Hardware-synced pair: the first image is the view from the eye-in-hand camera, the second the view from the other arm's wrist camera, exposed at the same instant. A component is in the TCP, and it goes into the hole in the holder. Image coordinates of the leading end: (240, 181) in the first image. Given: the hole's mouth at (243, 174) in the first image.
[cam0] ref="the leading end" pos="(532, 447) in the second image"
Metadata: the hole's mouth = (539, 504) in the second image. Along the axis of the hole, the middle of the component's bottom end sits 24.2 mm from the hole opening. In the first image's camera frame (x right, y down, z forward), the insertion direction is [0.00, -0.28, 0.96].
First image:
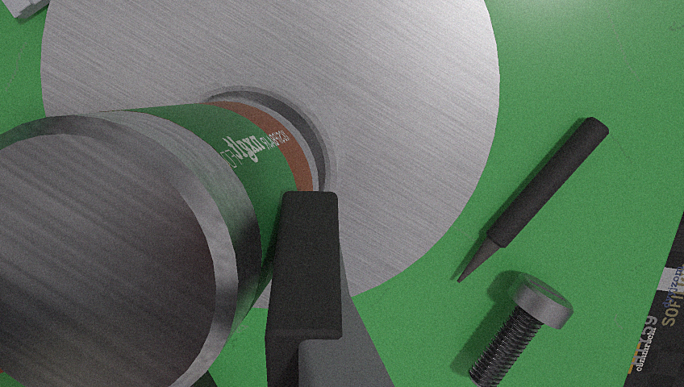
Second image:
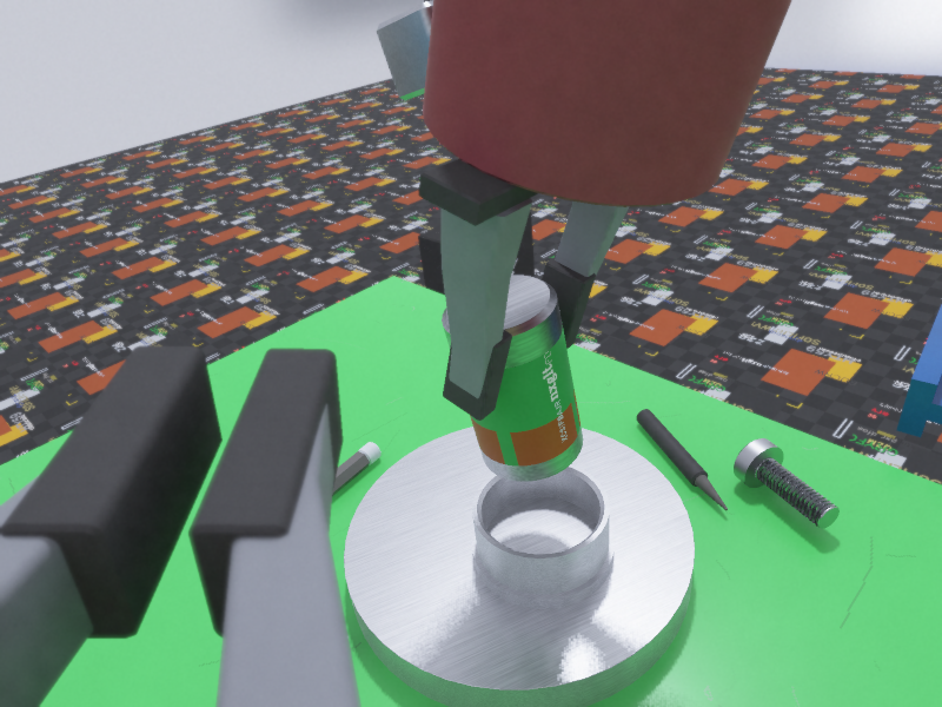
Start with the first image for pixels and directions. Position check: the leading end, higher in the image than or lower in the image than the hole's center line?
Higher
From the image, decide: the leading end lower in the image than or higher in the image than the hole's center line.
Higher
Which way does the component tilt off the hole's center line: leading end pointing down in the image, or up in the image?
Down
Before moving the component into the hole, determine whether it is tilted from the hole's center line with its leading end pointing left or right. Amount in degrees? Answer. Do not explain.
Right, 6.3°
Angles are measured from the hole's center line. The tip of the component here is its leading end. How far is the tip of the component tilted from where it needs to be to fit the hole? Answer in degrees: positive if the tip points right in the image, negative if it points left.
+6.3°
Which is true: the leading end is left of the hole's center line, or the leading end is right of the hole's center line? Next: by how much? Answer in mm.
Right, 3.8 mm
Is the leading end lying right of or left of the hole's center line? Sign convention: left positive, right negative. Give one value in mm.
-3.8
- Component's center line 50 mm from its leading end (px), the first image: (137, 242)
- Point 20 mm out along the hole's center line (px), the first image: (229, 193)
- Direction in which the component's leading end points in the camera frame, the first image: [0.12, -0.20, 0.97]
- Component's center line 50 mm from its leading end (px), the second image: (506, 339)
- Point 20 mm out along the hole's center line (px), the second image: (537, 465)
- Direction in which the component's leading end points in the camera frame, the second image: [0.23, 0.80, 0.55]
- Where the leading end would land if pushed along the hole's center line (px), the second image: (536, 494)
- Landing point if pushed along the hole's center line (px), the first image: (256, 159)
